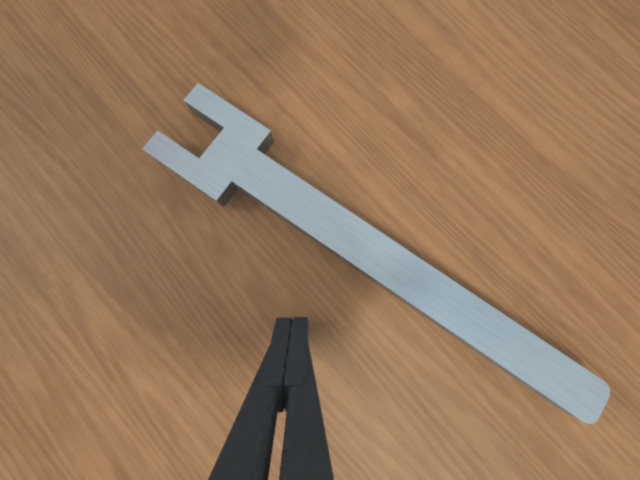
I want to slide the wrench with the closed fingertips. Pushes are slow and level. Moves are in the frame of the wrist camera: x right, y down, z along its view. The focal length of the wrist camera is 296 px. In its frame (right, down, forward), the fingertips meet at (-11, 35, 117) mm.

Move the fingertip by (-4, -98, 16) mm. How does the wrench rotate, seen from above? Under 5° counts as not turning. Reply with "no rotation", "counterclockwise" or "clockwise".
clockwise

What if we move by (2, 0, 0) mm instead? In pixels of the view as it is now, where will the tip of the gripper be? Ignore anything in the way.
(296, 328)

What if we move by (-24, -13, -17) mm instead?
(217, 304)
